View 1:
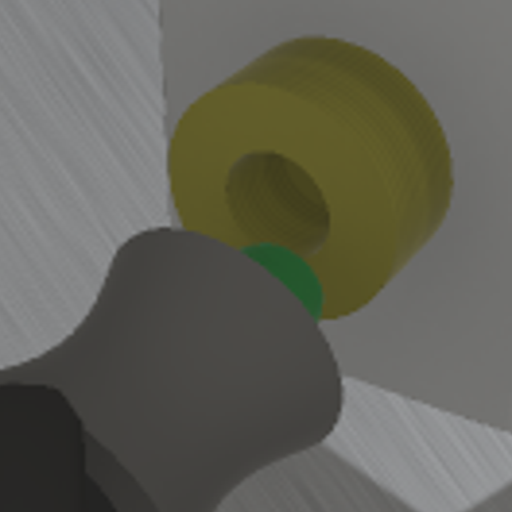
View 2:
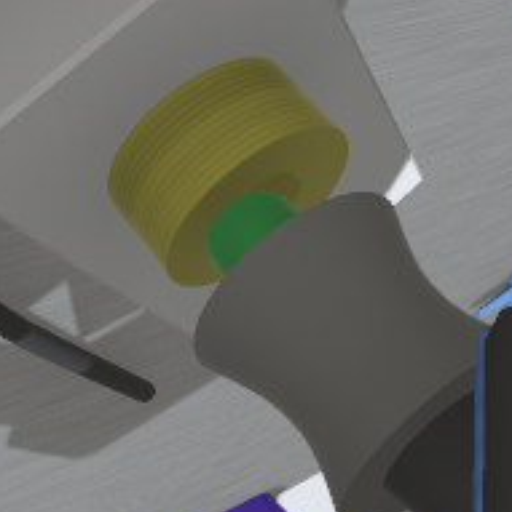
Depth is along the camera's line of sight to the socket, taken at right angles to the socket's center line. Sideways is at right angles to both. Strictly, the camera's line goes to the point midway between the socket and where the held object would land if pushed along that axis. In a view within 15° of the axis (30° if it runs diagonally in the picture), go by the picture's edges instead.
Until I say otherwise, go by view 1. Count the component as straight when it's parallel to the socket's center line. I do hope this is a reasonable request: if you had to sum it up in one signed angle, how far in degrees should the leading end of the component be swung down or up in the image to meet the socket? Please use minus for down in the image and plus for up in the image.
-3°
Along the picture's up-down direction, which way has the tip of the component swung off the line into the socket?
Upward
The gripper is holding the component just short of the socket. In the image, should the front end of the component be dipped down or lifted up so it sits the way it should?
down
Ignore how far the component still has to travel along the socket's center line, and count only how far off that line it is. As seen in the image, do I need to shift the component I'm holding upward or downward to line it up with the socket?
upward
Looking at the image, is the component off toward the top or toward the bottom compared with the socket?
It's off toward the bottom of the image.
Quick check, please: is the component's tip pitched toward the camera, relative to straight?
Yes
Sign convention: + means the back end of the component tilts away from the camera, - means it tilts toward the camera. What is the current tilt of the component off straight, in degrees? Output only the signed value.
+5
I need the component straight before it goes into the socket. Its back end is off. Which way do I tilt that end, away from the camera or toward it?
Toward the camera.
